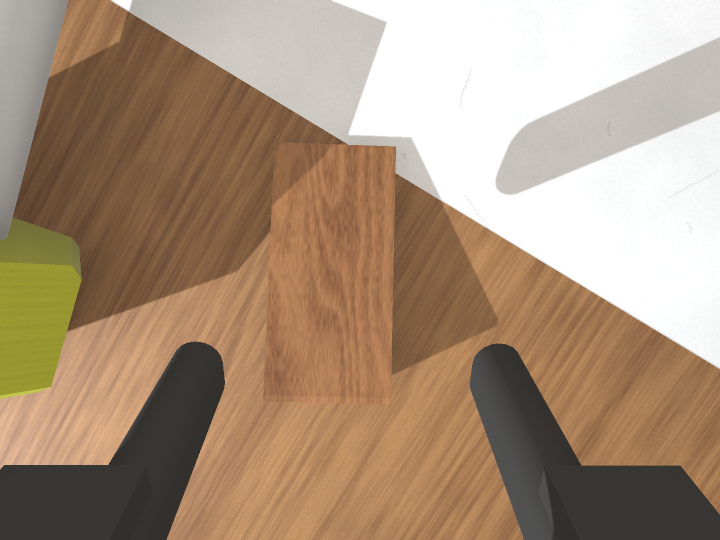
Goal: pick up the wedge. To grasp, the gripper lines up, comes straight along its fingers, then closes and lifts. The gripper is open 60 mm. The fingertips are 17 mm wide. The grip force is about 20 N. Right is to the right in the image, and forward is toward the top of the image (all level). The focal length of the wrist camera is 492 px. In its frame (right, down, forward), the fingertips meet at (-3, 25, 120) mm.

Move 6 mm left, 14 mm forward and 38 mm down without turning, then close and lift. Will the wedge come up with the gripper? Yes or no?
Yes

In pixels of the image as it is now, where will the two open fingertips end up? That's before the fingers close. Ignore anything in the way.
(234, 286) and (423, 287)

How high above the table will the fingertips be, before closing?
14 mm

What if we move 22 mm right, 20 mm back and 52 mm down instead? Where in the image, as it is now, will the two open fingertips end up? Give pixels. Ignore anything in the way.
(327, 372) and (495, 373)
